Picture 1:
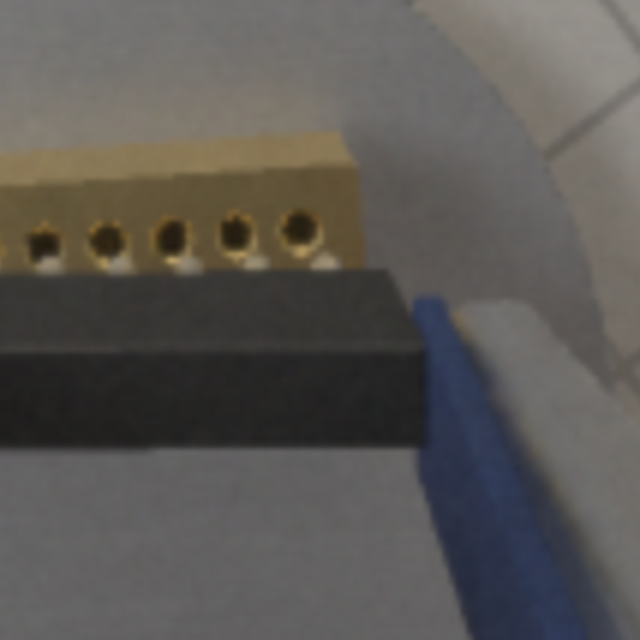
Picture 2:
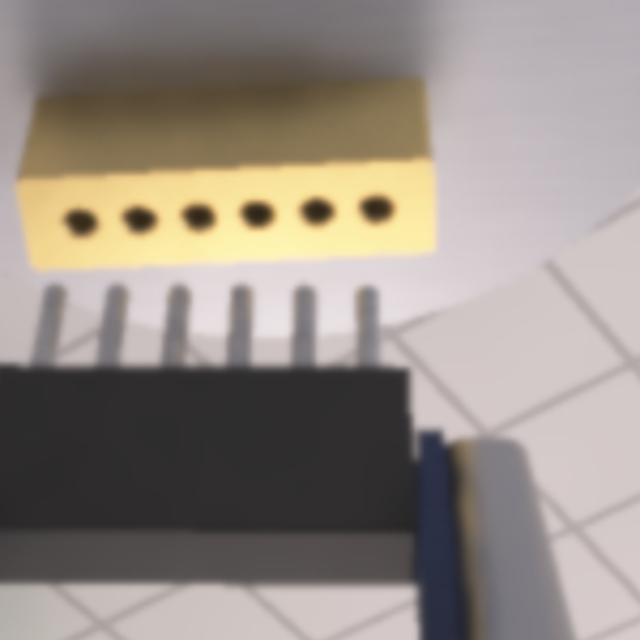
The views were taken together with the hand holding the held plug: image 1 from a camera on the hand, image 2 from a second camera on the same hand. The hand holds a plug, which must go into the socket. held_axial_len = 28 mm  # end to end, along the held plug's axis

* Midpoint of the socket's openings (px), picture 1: x=140, y=242
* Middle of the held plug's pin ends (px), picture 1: x=154, y=269
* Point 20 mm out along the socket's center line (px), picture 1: x=142, y=318
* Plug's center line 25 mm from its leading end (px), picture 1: x=164, y=382
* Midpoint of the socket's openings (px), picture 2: x=227, y=216
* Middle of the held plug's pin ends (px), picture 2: x=211, y=293
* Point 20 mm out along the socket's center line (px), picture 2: x=217, y=379
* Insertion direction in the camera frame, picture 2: [0.01, -0.60, 0.80]
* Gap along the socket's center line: 9.5 mm
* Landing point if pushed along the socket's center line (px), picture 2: x=216, y=220
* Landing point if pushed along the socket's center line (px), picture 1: x=152, y=236
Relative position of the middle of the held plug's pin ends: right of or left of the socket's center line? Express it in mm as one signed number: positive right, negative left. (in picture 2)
-0.9
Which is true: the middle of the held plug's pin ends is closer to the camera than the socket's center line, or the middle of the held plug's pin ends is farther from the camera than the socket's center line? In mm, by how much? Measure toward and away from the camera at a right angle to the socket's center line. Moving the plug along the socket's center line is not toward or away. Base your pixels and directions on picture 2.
Farther, 0.5 mm
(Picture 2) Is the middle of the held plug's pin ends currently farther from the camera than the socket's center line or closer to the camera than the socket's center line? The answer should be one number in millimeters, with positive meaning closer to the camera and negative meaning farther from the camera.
-0.5
